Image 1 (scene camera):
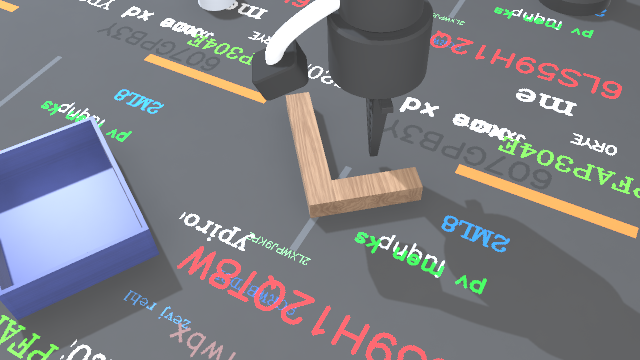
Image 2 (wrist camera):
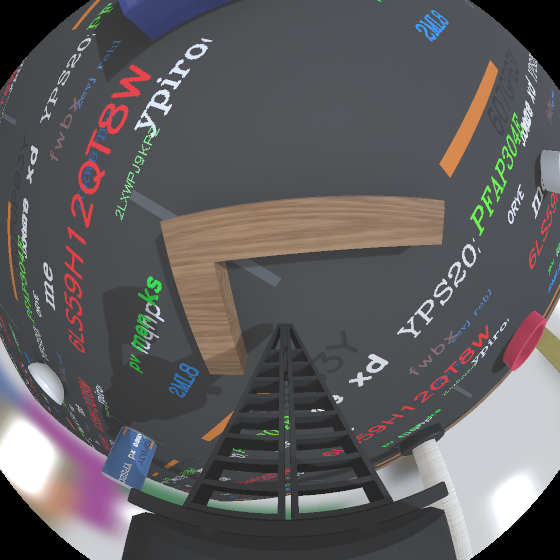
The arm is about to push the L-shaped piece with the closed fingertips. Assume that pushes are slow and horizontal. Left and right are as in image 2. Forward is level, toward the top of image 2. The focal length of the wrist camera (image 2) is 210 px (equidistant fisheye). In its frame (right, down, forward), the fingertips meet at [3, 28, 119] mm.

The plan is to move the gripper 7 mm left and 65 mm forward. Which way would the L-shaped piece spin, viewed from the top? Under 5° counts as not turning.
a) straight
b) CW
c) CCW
a
